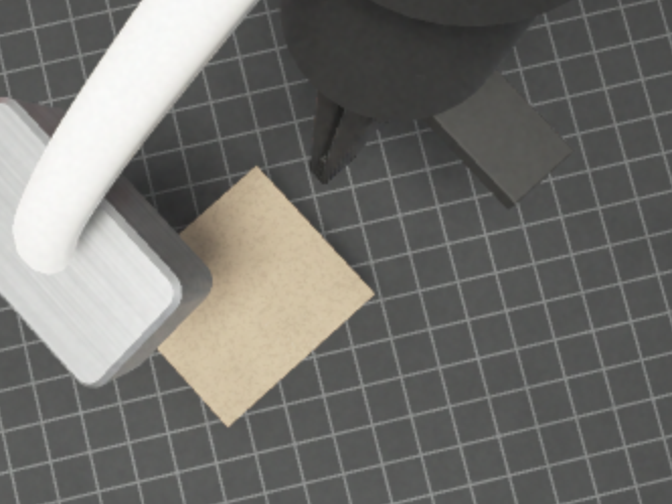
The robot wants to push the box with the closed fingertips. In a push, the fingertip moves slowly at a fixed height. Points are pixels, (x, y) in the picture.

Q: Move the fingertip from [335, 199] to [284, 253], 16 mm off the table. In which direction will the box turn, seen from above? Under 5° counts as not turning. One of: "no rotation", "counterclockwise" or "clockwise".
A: no rotation
